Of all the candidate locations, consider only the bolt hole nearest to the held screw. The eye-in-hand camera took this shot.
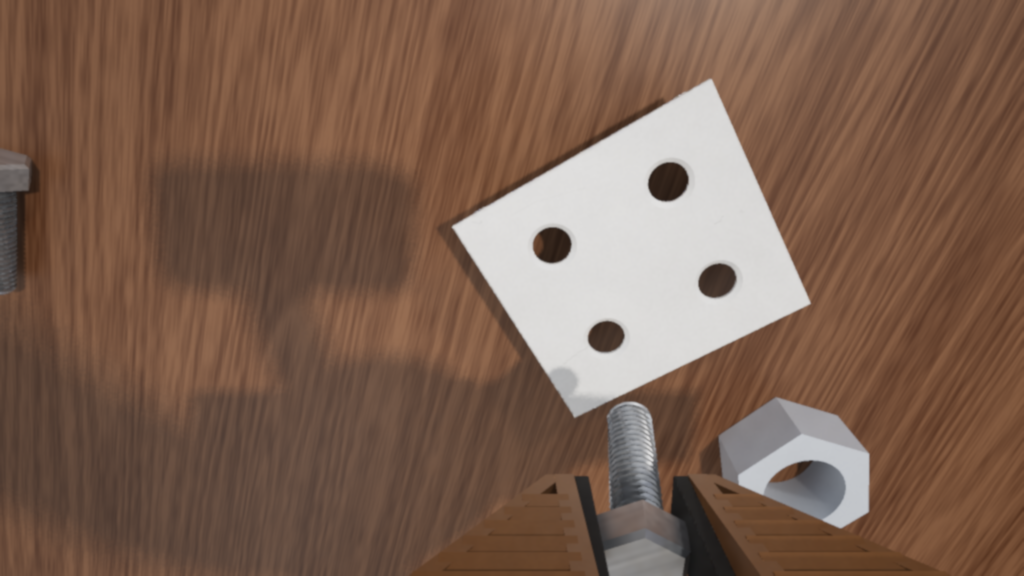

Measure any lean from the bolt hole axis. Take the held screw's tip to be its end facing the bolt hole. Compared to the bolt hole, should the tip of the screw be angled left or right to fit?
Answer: Left.
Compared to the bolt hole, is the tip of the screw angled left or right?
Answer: Right.
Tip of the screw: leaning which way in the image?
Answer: Right
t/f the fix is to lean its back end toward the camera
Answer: true
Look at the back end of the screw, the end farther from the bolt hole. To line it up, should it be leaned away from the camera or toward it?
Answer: Toward it
